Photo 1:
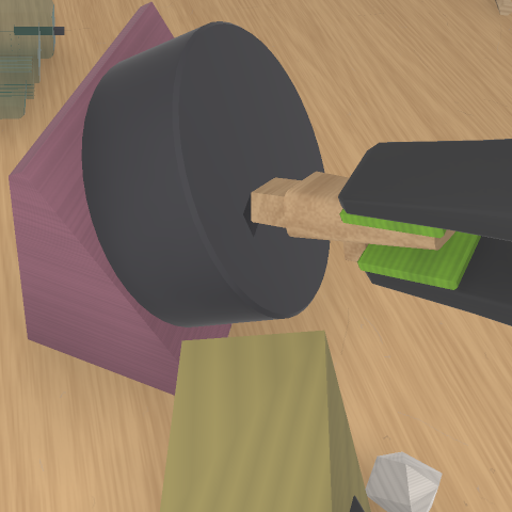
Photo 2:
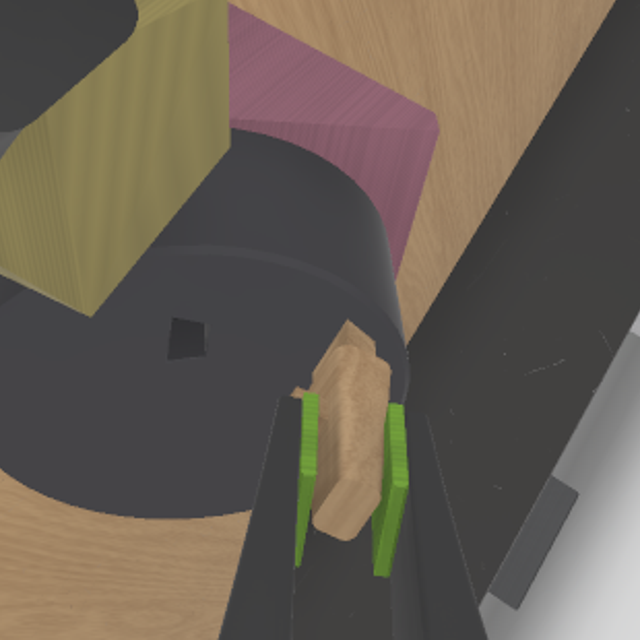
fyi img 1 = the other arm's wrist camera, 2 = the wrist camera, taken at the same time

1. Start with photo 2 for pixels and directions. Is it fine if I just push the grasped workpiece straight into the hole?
No. Swing the grasped workpiece's rear end 5° right and 19° to the far side, pivoting on its leading end. Turn it 21° counterclockwise, as seen from its rear end. Shift the grasped workpiece 27 mm left and 22 mm to the far side. Then push it straight in.

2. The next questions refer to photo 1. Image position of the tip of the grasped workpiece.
(264, 197)

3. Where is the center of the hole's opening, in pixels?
(253, 212)

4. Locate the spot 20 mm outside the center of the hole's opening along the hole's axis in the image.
(323, 197)

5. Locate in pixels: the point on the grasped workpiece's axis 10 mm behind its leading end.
(307, 203)

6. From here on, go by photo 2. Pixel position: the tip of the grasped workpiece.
(346, 351)

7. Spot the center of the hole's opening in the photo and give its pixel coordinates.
(188, 340)

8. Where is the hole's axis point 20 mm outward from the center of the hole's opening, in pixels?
(188, 435)

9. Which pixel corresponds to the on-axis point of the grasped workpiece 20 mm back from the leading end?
(346, 431)

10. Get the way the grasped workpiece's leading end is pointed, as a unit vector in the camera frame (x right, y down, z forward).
[-0.01, -0.34, 0.94]

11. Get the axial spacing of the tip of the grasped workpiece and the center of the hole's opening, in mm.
21

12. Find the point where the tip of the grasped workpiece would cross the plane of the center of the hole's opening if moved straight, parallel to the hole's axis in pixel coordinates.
(333, 251)

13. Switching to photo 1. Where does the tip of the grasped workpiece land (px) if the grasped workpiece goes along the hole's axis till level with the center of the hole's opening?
(180, 216)
